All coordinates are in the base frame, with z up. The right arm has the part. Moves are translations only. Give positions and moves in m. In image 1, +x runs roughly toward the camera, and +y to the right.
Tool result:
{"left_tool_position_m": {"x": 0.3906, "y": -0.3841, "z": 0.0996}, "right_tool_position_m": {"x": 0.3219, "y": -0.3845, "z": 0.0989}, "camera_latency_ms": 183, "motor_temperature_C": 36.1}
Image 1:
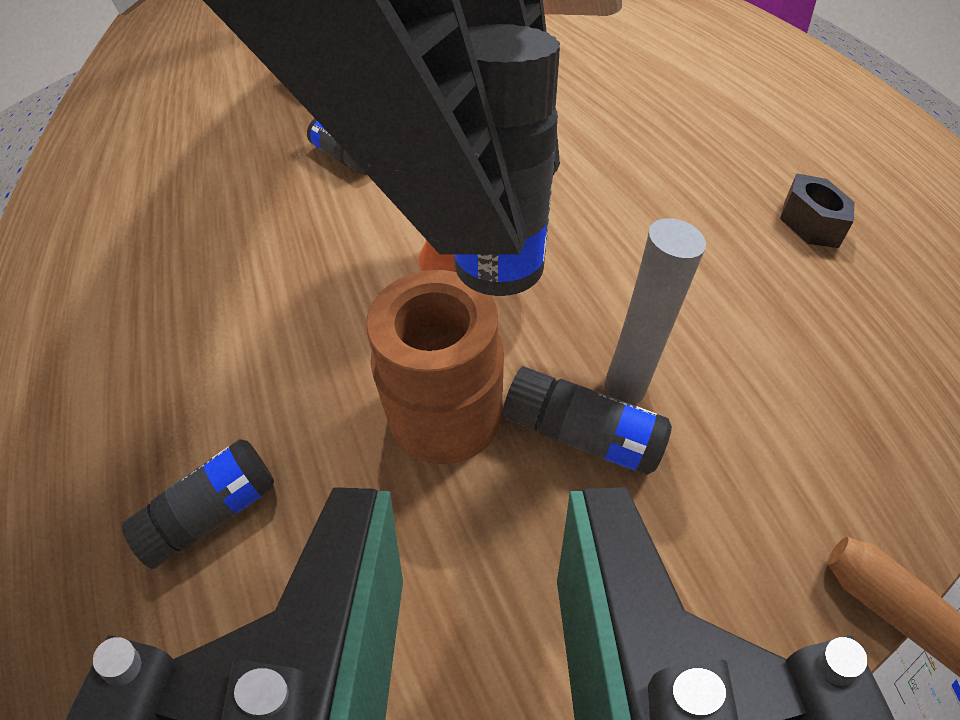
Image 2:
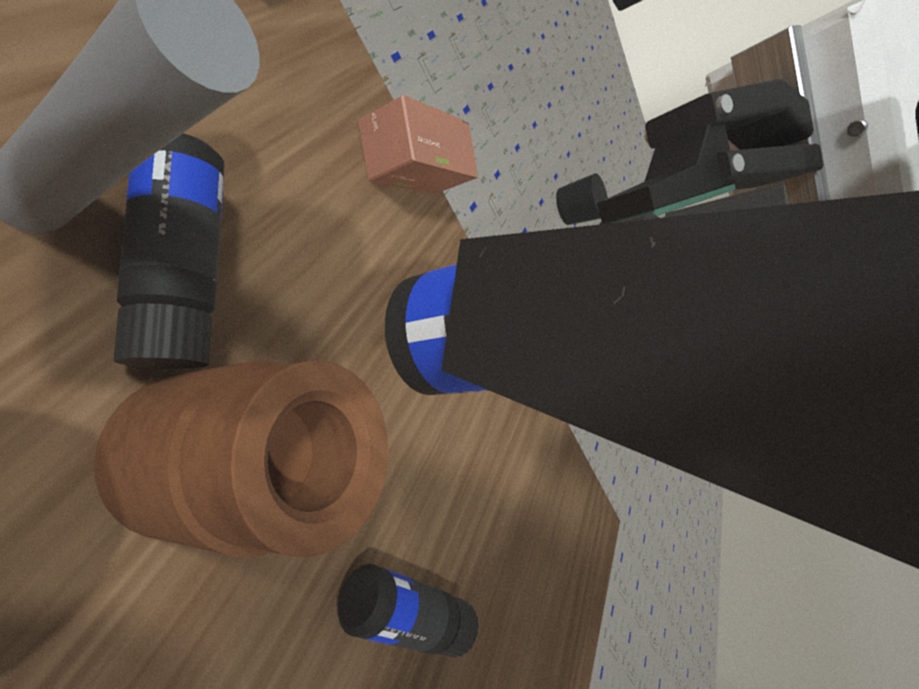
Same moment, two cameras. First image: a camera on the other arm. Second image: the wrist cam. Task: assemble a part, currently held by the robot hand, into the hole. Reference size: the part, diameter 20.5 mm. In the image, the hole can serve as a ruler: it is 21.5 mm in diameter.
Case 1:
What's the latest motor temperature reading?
36.1 C
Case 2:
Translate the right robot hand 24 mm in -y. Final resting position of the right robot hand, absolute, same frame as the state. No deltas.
{"x": 0.3219, "y": -0.4085, "z": 0.0989}
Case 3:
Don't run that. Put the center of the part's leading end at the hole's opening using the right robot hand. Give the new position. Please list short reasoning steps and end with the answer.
Now at {"x": 0.3219, "y": -0.3845, "z": 0.0989}
Move by {"x": -0.0065, "y": -0.0191, "z": -0.0257}
x: 0.3219 - 0.0065 = 0.3154
y: -0.3845 - 0.0191 = -0.4036
z: 0.0989 - 0.0257 = 0.0732
Final answer: {"x": 0.3154, "y": -0.4036, "z": 0.0732}
